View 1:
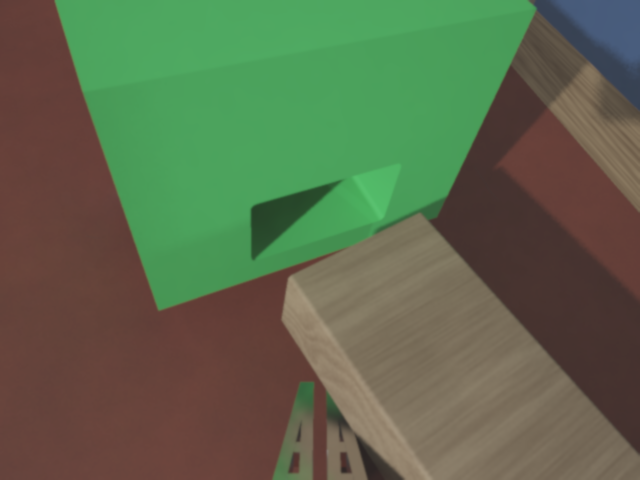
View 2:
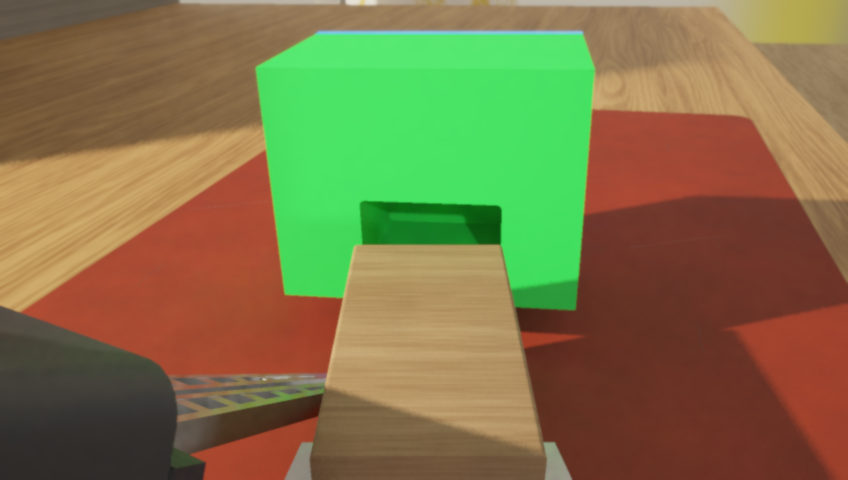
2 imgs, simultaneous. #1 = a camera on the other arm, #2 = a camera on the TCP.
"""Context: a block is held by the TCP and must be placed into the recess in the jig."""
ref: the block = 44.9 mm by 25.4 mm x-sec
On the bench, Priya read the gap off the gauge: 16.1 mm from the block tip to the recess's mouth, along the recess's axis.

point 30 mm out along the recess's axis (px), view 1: (374, 297)
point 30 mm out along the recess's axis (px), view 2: (415, 284)

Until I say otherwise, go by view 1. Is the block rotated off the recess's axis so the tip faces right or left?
left

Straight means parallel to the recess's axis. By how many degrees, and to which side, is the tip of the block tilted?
7° to the left
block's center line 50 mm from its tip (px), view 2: (428, 383)
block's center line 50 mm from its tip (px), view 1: (468, 419)

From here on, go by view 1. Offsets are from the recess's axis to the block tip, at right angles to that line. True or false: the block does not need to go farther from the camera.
True
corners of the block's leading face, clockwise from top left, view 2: (353, 244), (502, 244), (498, 316), (357, 316)
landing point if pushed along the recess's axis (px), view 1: (327, 224)
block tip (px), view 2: (428, 281)
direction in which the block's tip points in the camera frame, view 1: [-0.55, -0.72, 0.42]
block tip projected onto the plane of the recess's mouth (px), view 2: (435, 258)

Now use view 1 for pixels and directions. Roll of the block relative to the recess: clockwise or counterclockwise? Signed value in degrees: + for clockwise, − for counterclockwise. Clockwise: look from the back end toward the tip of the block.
1
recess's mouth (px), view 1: (325, 213)

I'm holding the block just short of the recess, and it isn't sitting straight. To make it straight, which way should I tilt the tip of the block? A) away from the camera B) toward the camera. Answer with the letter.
A

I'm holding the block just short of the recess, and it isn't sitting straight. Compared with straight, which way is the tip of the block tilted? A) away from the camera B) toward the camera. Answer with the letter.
B
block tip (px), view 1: (351, 266)
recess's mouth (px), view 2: (430, 240)
